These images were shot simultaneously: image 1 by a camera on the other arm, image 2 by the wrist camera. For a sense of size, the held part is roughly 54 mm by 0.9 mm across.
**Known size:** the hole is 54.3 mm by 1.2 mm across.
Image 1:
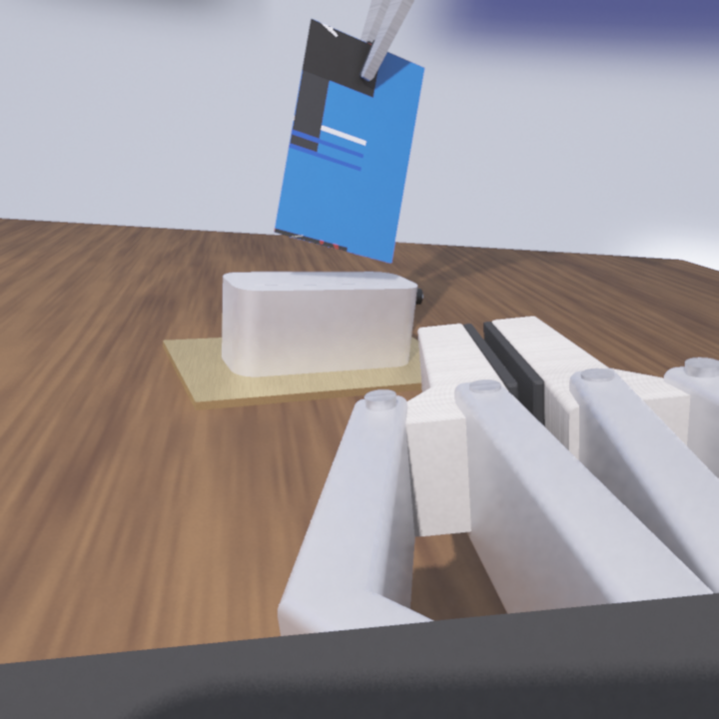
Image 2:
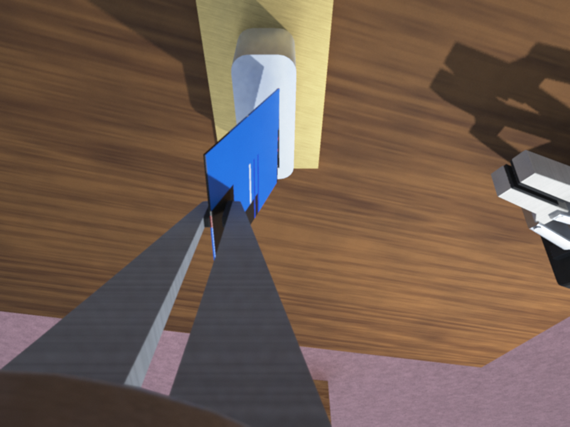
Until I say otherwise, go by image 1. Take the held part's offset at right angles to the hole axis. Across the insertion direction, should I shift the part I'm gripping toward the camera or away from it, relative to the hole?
I should shift it toward the camera.

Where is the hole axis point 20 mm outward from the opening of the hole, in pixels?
(322, 235)

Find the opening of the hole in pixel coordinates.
(319, 284)

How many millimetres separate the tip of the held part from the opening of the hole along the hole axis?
15 mm

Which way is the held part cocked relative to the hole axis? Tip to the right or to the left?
left

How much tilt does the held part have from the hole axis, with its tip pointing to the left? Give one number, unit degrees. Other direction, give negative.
6

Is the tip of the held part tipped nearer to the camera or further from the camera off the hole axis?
nearer

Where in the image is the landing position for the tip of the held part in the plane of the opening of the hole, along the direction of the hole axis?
(332, 284)

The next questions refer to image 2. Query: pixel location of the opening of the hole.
(278, 132)

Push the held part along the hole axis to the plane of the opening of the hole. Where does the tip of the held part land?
(278, 123)

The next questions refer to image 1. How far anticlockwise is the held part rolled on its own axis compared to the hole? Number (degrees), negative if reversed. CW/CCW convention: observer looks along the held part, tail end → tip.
0

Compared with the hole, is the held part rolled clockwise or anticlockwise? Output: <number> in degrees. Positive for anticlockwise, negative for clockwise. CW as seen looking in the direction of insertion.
0

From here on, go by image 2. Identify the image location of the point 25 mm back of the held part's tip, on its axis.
(263, 156)

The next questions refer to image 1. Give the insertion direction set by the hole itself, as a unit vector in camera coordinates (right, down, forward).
[-0.08, 0.94, 0.33]

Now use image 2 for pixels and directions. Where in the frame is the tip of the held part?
(277, 138)

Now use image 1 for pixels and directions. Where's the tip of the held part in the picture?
(335, 248)

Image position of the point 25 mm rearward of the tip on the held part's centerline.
(345, 189)

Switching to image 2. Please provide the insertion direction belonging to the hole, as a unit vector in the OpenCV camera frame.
[0.00, -0.72, 0.69]

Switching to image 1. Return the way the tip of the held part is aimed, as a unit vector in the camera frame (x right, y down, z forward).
[-0.17, 0.99, -0.01]
